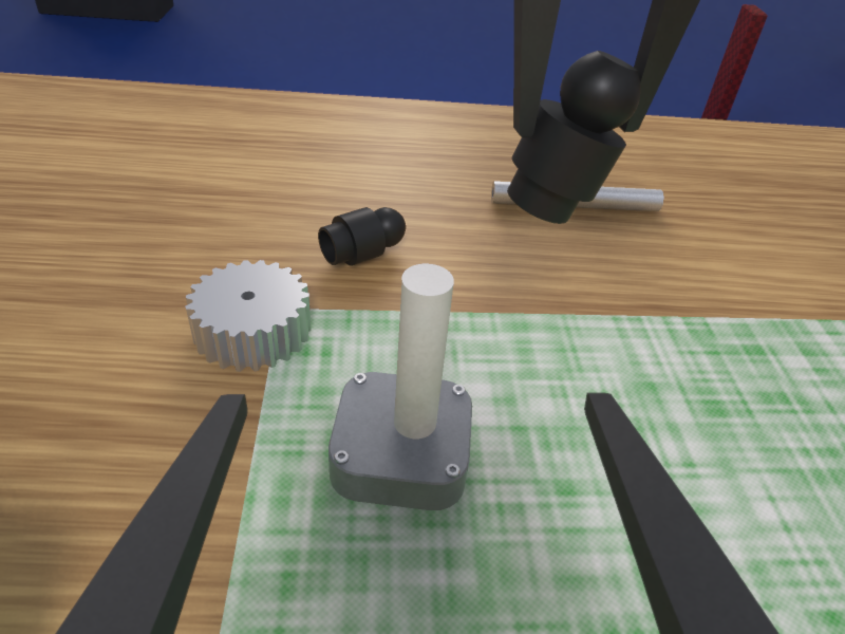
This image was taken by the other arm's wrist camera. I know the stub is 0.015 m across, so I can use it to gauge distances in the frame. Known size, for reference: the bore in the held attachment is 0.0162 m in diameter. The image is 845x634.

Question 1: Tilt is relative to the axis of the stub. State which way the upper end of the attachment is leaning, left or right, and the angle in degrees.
Right, 17 degrees

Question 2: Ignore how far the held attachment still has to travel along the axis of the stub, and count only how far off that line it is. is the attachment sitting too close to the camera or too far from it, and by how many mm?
too far from the camera, 14 mm

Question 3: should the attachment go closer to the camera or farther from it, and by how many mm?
closer to the camera, 14 mm

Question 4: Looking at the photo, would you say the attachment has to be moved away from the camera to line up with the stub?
No

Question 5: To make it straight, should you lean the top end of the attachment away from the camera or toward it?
toward

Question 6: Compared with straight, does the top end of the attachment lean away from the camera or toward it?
away

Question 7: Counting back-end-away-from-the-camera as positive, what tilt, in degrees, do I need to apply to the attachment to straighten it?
-9 degrees

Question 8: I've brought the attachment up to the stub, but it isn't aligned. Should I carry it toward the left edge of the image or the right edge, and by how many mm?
The left edge, 27 mm

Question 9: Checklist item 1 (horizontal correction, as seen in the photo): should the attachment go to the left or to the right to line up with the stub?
Left

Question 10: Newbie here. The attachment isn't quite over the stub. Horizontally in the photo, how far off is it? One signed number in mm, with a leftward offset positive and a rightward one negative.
-27 mm
